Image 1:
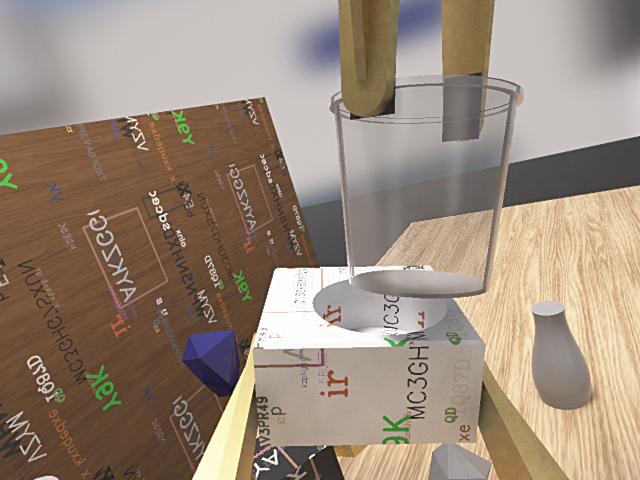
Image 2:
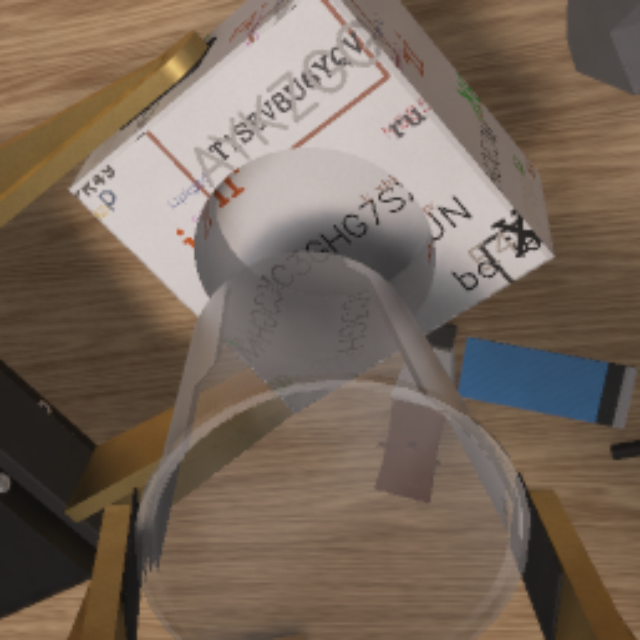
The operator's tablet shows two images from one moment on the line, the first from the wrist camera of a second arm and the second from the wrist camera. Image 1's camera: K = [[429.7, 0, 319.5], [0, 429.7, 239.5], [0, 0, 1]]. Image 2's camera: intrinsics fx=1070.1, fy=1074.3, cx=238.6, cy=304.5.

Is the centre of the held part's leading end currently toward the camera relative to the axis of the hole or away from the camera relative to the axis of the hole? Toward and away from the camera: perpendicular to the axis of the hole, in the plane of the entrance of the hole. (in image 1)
Toward
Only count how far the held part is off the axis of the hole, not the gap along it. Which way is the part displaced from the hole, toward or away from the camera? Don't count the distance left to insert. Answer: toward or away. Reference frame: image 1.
toward
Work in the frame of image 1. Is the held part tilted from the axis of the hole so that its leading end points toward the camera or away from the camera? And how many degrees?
12° toward
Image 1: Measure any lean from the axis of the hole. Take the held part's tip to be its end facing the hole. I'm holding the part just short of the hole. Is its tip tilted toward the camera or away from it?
Toward the camera.
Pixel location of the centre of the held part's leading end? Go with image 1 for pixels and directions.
(417, 283)
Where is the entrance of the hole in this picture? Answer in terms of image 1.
(378, 301)
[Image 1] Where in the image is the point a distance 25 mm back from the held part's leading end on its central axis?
(419, 205)
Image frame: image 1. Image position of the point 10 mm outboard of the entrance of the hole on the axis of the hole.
(378, 275)
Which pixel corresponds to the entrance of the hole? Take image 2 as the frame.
(312, 258)
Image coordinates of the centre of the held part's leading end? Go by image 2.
(303, 355)
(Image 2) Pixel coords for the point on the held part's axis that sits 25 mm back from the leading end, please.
(314, 427)
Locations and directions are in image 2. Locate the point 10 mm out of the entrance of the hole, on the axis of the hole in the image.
(307, 286)
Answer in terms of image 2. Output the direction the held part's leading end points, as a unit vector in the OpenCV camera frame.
[-0.02, -0.45, 0.89]
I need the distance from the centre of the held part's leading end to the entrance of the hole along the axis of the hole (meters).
0.011
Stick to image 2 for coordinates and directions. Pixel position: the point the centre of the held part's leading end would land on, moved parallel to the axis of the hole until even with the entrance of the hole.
(309, 323)
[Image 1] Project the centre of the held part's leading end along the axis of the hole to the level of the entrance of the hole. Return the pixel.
(415, 314)
